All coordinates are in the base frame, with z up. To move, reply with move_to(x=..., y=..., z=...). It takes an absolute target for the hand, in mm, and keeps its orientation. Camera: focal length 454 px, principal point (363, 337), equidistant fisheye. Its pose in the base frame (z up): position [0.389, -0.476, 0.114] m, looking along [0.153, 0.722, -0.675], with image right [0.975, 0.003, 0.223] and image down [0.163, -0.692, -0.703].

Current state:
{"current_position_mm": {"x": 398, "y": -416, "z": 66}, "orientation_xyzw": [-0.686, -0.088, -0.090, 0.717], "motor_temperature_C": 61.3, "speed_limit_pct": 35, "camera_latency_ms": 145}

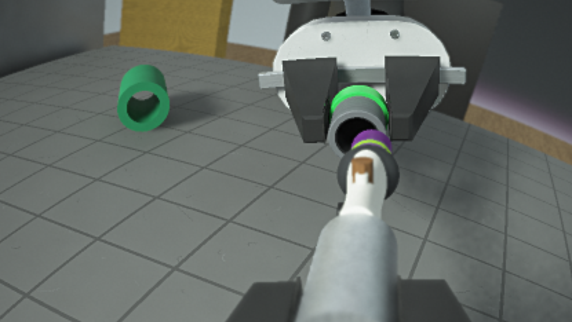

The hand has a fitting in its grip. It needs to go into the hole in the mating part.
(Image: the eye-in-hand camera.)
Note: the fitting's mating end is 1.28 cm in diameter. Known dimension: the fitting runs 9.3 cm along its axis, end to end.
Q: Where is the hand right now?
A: {"x": 398, "y": -416, "z": 66}

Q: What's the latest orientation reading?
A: [-0.686, -0.088, -0.090, 0.717]

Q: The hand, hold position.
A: move_to(x=398, y=-416, z=66)

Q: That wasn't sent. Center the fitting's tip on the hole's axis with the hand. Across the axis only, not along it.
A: move_to(x=393, y=-416, z=65)
